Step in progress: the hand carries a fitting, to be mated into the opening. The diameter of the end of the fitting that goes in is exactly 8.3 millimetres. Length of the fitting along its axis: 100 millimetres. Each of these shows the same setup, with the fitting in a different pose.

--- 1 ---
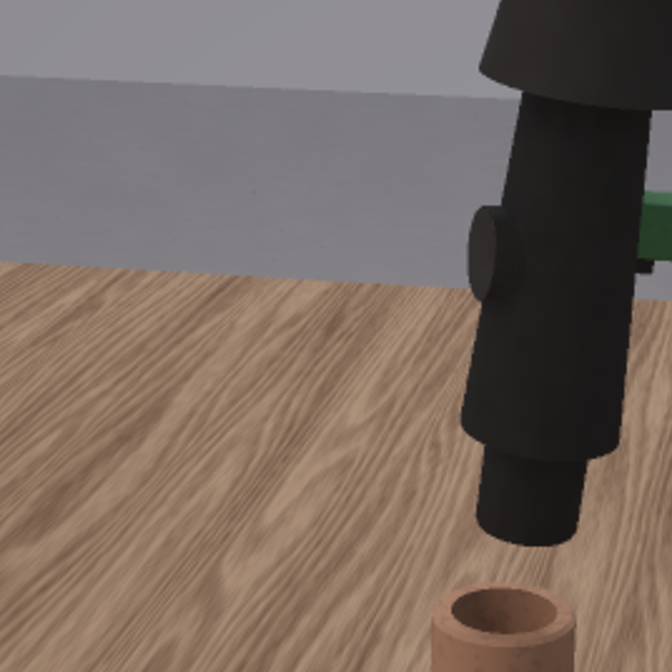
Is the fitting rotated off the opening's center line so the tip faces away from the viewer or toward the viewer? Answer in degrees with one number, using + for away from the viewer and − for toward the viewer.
2

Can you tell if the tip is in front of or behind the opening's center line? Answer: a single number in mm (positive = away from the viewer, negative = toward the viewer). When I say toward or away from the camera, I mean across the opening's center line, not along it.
-0.2

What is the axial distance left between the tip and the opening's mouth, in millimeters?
7.7 mm

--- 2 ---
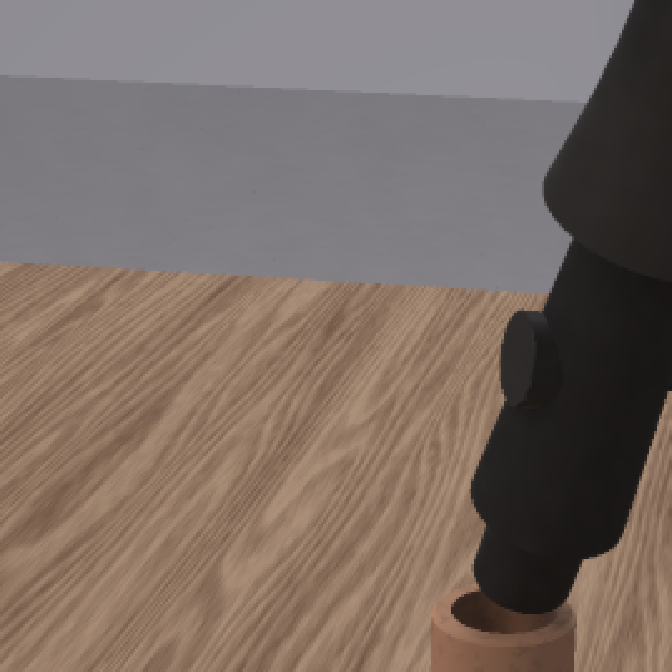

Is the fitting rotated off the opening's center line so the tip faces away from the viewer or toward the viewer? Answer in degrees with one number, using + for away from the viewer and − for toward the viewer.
18

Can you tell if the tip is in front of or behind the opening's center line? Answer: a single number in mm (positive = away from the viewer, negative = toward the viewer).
0.6

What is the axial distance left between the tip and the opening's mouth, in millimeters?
2.5 mm

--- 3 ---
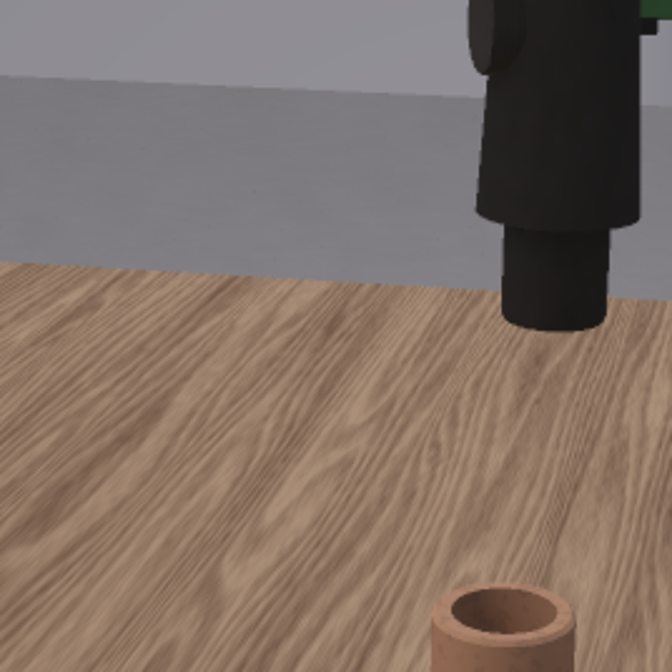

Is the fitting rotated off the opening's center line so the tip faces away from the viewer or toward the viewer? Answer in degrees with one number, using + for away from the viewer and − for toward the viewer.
0

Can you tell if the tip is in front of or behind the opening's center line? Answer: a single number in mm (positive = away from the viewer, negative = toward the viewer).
2.9

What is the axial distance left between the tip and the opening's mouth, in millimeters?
24.4 mm

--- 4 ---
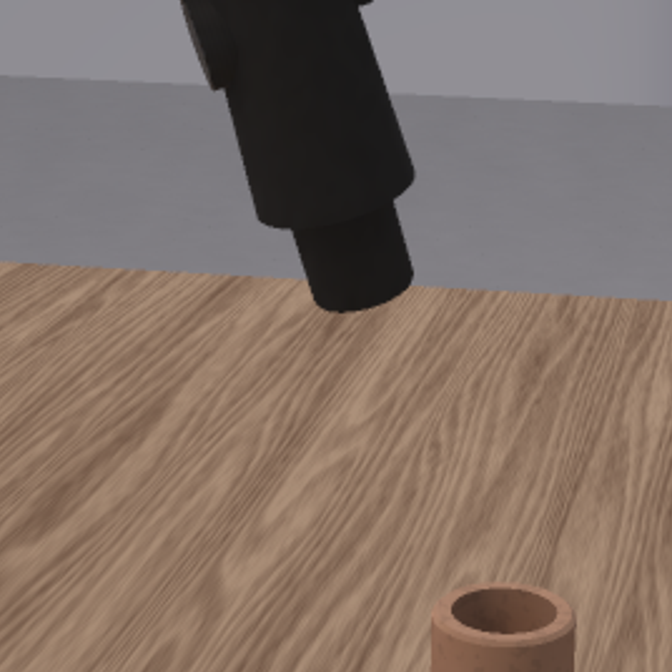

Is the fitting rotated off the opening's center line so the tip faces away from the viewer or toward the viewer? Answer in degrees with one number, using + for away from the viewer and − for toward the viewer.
9

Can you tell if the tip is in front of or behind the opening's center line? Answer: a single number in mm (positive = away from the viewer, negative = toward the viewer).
6.5

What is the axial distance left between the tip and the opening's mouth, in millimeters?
25.2 mm

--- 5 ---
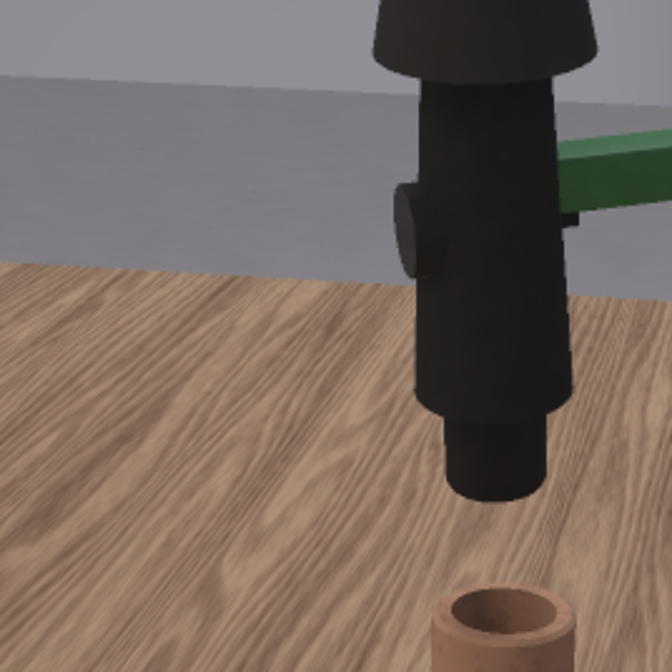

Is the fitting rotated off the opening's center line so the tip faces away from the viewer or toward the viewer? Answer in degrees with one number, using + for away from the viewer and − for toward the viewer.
9

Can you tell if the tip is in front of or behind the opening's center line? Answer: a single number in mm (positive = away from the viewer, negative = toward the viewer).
4.0

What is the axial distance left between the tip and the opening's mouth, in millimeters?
10.1 mm

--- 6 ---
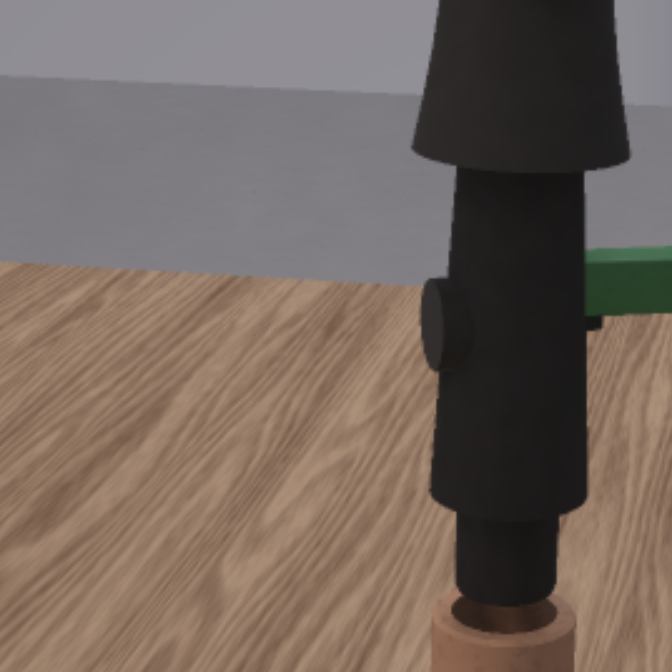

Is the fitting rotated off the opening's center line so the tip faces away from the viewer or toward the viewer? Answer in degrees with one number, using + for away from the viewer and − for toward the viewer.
0

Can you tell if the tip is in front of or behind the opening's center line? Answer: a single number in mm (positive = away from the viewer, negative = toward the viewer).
0.0

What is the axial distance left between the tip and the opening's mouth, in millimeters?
2.2 mm
